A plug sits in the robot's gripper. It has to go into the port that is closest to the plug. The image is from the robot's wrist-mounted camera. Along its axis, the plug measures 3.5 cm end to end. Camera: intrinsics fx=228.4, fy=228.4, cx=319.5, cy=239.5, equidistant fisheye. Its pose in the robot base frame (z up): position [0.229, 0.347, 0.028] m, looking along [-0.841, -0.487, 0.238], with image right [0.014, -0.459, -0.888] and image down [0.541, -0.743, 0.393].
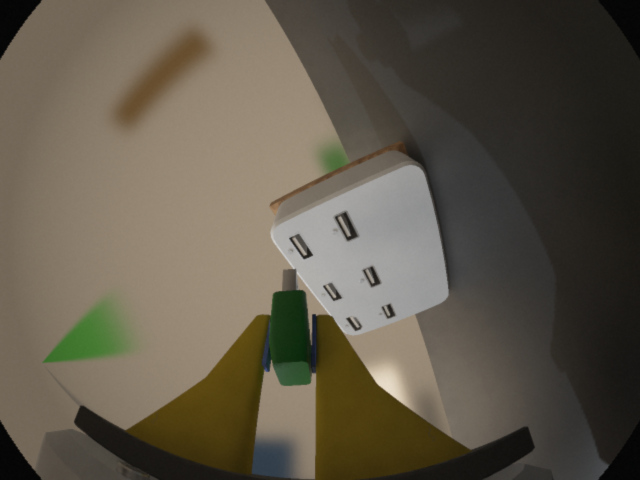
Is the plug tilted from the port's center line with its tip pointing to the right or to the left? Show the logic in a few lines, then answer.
Tip at (291, 282)
30 mm back along its center line: (292, 359)
If it were straight, that would be at (283, 362)
The difference has a component of 9.2 px to the right
At about 4.04 px/mm, that's 9.2 / 4.04 = 2.3 mm
Its rear end leans asin(2.3 / 30) = 4° that way, so its tip points to the left
Answer: Left
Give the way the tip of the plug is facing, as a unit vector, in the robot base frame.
[-0.99, -0.02, 0.11]
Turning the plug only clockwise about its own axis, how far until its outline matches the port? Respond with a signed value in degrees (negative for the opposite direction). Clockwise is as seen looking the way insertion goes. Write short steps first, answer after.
Across its tip, its midline runs from (285, 283) to (298, 282)
Matched to the port, that would run from (285, 285) to (297, 280)
So it's rolled about 25° clockwise
Answer: -25
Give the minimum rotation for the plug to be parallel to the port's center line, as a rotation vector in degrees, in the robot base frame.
[0, -6, -1]
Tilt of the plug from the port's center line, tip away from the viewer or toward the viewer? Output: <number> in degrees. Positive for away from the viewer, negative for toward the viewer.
4
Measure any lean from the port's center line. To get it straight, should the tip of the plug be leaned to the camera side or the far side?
Lean it 4° to the camera side.
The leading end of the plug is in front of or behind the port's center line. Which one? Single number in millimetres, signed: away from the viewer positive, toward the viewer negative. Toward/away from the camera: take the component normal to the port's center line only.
1.4
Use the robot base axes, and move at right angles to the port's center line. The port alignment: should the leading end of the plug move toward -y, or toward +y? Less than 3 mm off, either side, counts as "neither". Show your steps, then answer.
Move to the right ≈ 2.2 mm, along [0.00, -0.58, -0.81]
Move away from the viewer ≈ -1.4 mm, along [0.00, -0.81, 0.58]
y: 2.2 × -0.58 + -1.4 × -0.81 = -0.1 mm
Answer: neither
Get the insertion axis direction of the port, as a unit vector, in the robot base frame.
[-1.00, 0.00, 0.00]
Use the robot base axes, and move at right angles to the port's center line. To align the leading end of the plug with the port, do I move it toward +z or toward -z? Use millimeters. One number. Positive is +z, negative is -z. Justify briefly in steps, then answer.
Move to the right ≈ 2.2 mm, along [0.00, -0.58, -0.81]
Move away from the viewer ≈ -1.4 mm, along [0.00, -0.81, 0.58]
z: 2.2 × -0.81 + -1.4 × 0.58 = -2.6 mm
Answer: -2.6
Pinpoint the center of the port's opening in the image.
(301, 247)
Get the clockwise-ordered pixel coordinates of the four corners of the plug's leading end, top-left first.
(282, 269), (296, 268), (299, 295), (287, 296)
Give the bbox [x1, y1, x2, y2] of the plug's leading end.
[282, 268, 299, 296]
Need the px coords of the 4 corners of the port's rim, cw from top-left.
(288, 238), (298, 233), (313, 255), (303, 259)
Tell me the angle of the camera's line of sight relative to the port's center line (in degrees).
35 degrees
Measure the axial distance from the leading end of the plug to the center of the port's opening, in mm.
19.8 mm
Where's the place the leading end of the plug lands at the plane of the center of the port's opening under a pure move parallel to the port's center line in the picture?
(295, 249)
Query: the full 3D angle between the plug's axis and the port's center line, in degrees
6 degrees
